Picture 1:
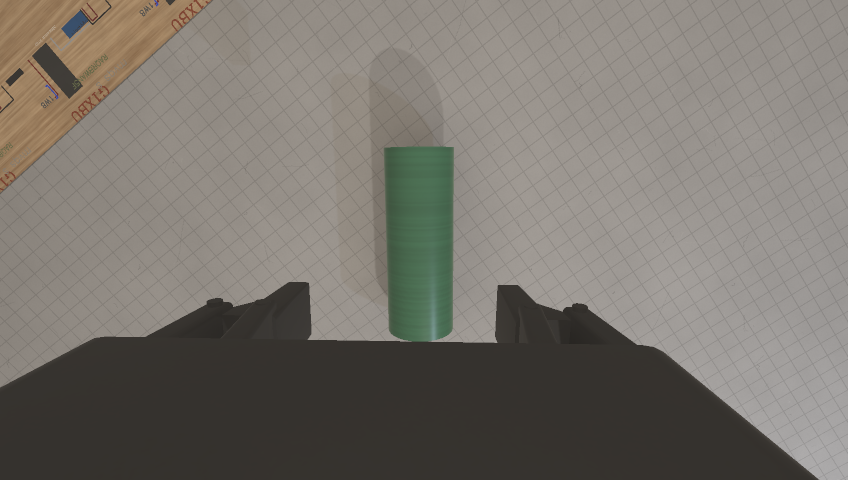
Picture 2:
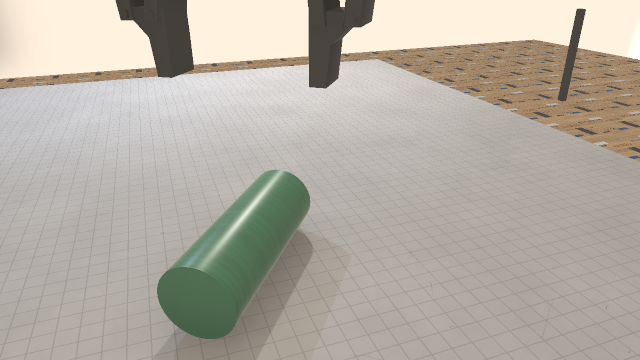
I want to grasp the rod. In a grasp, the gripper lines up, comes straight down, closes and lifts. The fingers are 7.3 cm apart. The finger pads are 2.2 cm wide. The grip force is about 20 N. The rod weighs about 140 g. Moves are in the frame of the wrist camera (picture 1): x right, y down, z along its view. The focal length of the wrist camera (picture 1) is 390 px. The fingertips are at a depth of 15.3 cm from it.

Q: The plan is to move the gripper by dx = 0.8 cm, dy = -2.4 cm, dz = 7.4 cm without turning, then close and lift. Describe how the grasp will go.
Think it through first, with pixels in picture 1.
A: Open fingertips: (360, 245) and (486, 247)
Their height above the table: 3.7 cm
Way in: clear.
The fingers overlap it by 0.5 cm from their tips.
They meet a corner or a slope.
That's too steep for friction to hold.
Answer: It slips out of the fingers as they lift.

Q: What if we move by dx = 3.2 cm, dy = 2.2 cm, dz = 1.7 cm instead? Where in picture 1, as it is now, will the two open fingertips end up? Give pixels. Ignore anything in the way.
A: (394, 353) and (562, 356)

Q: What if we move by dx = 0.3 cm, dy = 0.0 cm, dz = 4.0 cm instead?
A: (340, 294) and (487, 296)

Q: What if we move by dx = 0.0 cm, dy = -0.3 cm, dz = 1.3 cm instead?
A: (319, 297) and (490, 299)

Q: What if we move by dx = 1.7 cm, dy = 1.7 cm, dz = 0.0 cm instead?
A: (353, 351) and (539, 354)

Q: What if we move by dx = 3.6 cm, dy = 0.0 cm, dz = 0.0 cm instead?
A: (403, 308) and (589, 311)

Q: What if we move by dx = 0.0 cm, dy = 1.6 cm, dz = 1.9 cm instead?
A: (323, 337) and (488, 339)

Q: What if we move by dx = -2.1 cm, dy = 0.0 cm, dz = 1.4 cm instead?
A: (271, 303) and (441, 305)

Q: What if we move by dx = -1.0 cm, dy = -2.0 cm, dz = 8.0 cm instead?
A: (331, 252) and (454, 253)
